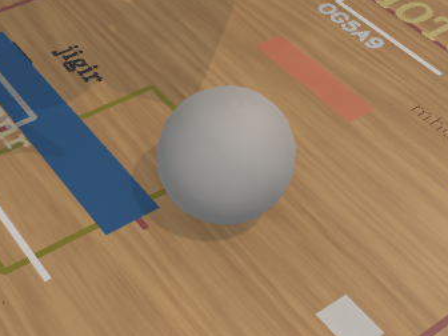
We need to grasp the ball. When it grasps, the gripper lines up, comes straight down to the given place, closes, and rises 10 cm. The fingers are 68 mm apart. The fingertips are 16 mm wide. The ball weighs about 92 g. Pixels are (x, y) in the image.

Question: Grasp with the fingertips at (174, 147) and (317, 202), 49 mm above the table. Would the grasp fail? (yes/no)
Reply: yes
